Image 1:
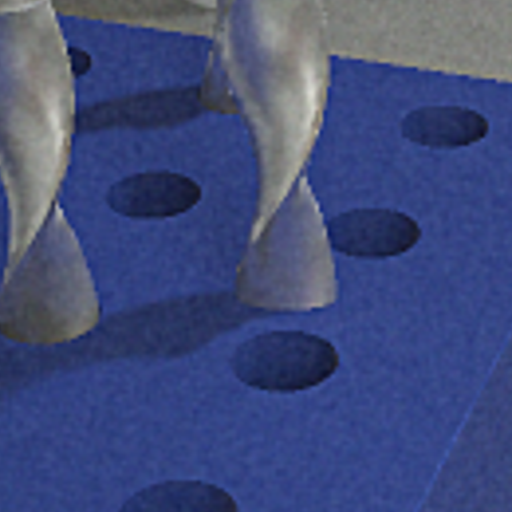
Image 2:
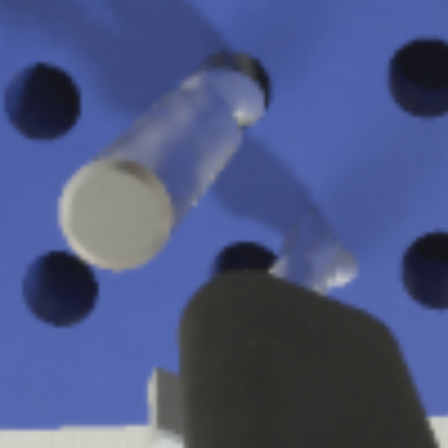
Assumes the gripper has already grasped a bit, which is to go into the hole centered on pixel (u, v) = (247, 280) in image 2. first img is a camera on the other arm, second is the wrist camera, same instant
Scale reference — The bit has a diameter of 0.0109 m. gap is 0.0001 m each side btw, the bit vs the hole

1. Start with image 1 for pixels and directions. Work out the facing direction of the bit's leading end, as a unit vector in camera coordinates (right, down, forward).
[0.00, 0.79, 0.61]
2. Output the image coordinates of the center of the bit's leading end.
(285, 297)
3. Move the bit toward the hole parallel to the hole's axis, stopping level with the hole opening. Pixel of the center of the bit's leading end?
(285, 298)
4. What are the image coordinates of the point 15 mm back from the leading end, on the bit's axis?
(280, 172)
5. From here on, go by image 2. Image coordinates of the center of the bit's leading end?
(323, 247)
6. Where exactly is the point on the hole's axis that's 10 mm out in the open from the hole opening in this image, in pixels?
(238, 296)
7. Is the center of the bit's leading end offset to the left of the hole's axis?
no
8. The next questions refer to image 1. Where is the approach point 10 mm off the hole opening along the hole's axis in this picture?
(280, 277)
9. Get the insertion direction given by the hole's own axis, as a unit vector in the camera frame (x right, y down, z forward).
[0.00, 0.79, 0.61]
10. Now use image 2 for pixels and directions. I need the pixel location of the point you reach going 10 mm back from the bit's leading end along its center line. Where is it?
(317, 263)
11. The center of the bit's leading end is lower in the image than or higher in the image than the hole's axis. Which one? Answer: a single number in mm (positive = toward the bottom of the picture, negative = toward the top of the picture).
-5
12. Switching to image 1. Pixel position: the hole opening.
(284, 360)
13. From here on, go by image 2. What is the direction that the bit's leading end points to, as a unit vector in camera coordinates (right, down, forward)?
[0.17, -0.15, 0.97]
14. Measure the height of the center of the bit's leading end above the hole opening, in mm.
0 mm
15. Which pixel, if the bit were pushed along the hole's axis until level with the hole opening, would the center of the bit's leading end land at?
(323, 247)
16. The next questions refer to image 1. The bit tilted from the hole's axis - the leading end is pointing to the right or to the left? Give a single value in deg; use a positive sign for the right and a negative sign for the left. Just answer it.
0.0
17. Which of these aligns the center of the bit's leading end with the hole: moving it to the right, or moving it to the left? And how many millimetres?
0 mm
